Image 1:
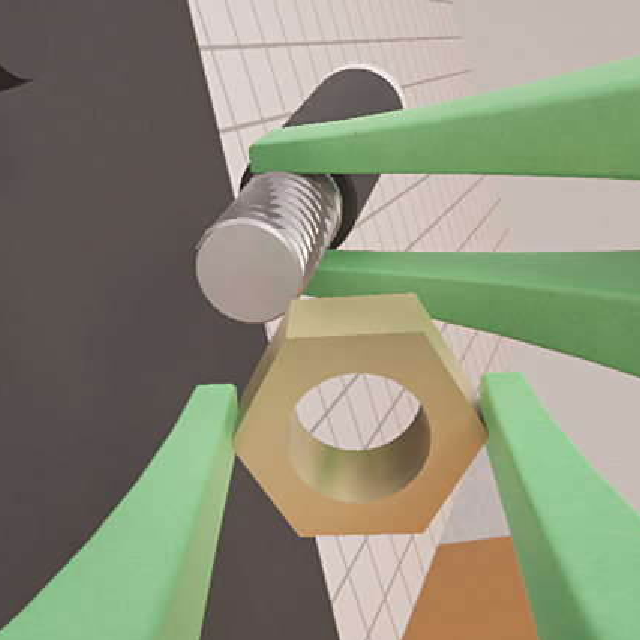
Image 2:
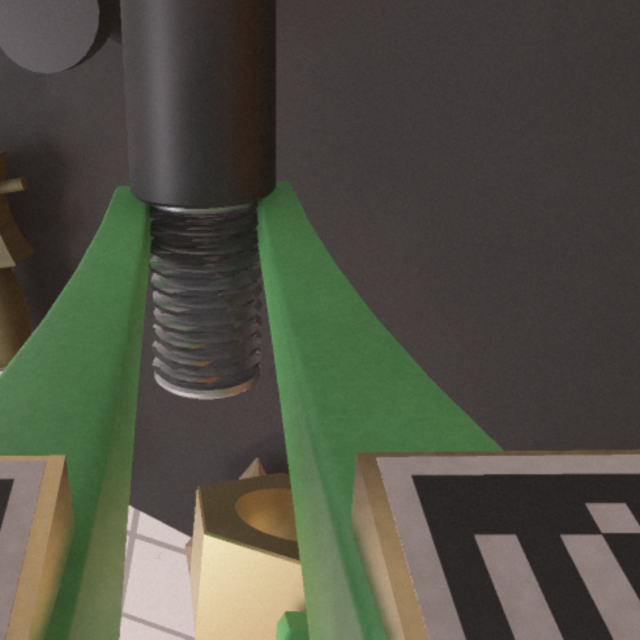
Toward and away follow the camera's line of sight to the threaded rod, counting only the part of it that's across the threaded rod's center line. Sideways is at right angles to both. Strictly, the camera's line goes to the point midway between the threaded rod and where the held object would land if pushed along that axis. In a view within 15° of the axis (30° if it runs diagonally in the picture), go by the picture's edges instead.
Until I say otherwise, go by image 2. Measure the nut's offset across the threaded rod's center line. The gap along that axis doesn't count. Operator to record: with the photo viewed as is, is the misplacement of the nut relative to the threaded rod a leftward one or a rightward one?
Rightward
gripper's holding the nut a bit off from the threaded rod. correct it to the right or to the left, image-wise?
to the left
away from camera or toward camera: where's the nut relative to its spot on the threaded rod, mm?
toward camera, 16 mm
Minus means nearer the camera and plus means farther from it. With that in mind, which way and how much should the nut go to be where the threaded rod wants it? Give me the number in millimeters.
+16 mm
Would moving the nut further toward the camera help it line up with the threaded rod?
No
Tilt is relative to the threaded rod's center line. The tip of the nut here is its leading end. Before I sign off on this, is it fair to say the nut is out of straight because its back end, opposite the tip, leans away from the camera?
No
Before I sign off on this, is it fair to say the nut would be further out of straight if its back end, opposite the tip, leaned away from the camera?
No
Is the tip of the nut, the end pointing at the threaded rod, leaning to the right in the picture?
Yes
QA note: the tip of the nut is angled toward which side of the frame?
Right
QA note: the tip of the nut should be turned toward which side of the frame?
Left
